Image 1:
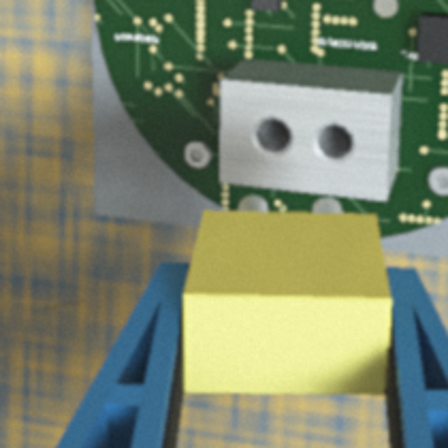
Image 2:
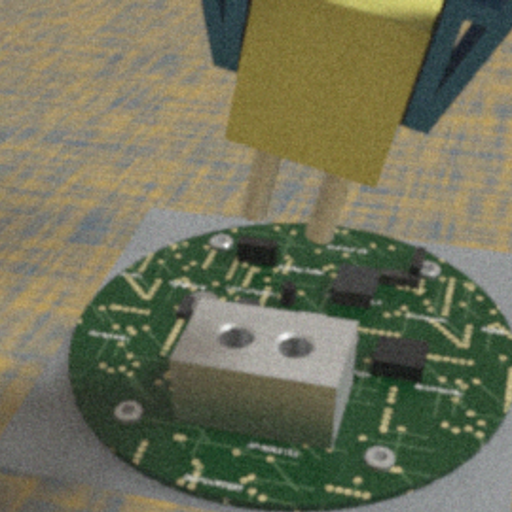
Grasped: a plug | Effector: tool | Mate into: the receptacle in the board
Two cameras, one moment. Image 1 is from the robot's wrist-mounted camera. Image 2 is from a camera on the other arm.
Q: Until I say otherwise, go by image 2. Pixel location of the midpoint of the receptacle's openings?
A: [265, 340]

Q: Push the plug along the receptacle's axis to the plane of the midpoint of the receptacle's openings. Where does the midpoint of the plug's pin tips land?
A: [283, 349]

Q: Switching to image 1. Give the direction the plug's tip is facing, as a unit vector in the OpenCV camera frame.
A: [-0.02, -0.20, 0.98]

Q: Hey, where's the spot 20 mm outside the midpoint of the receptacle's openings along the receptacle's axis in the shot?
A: [277, 178]

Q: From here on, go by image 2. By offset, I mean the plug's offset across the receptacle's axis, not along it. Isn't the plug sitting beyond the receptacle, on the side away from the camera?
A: No

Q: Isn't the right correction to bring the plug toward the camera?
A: No

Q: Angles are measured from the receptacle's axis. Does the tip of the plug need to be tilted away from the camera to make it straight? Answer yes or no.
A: no

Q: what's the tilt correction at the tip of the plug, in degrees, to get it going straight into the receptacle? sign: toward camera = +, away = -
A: +3.1°

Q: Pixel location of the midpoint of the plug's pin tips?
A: [286, 224]

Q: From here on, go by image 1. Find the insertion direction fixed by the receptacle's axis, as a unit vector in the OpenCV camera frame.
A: [0.20, -0.19, 0.96]

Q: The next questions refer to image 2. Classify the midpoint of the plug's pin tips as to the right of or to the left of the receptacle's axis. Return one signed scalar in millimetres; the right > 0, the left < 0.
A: 3.5

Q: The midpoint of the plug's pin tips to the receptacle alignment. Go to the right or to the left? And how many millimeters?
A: 3.5 mm left

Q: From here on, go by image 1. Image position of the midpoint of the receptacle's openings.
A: [303, 140]

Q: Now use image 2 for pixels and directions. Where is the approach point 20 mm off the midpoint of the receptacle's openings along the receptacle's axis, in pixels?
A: [265, 253]

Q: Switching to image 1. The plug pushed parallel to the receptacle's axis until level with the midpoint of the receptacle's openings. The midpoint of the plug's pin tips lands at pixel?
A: [323, 151]

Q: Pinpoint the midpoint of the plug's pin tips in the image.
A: [290, 209]

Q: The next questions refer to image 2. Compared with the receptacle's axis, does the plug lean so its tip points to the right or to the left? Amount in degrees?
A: 12.4° left

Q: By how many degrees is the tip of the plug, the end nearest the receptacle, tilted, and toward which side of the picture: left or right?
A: 12.4° to the left

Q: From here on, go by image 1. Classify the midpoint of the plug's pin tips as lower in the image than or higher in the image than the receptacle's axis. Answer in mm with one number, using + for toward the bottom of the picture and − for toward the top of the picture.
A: 2.0

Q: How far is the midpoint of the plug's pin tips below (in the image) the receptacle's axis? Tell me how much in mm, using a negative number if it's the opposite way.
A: 2.0

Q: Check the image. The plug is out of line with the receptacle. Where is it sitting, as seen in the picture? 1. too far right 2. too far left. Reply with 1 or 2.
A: 1

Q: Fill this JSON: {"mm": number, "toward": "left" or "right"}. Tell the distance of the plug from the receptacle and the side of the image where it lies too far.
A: {"mm": 4.0, "toward": "right"}
